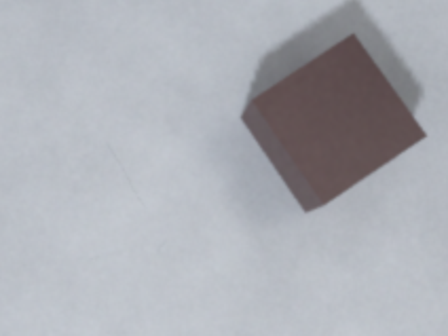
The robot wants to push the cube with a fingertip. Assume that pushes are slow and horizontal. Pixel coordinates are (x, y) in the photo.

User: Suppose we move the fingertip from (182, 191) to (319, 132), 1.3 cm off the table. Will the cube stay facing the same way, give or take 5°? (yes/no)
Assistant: yes

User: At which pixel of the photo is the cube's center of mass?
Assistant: (328, 126)

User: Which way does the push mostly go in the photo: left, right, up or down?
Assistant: right
